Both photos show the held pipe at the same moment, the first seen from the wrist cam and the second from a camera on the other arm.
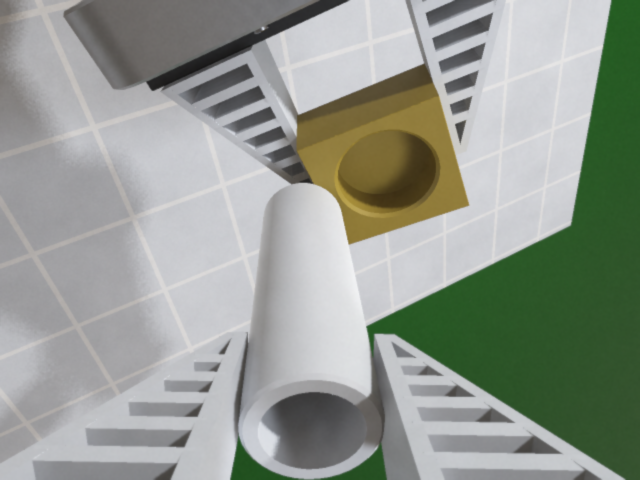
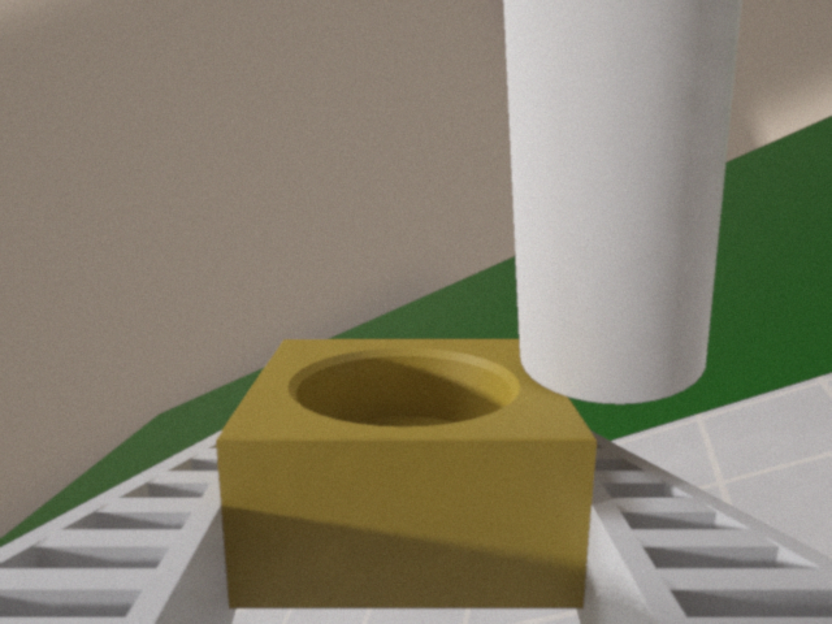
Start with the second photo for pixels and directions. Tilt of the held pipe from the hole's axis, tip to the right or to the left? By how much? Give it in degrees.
right, 5°

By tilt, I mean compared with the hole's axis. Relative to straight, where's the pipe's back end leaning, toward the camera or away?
It's leaning toward the camera.

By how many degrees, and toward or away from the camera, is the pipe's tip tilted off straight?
13 degrees, away from the camera.

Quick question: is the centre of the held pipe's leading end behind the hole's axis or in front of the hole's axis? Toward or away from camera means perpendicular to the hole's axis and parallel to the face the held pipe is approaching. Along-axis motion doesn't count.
behind

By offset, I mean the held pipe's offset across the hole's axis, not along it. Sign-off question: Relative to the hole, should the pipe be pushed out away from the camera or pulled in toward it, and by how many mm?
In toward the camera, 8.1 mm
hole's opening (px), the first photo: [387, 176]
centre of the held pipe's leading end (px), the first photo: [302, 220]
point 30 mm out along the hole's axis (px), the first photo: [399, 235]
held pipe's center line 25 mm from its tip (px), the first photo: [304, 254]
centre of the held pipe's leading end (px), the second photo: [609, 353]
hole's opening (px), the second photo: [404, 380]
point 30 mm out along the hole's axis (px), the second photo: [403, 182]
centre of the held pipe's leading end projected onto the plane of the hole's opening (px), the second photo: [607, 374]
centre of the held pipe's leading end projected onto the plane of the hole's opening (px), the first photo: [302, 213]

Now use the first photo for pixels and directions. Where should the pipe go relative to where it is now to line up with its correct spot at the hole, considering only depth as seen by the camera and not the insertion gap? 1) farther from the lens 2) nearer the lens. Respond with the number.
2

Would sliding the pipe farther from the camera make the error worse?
Yes
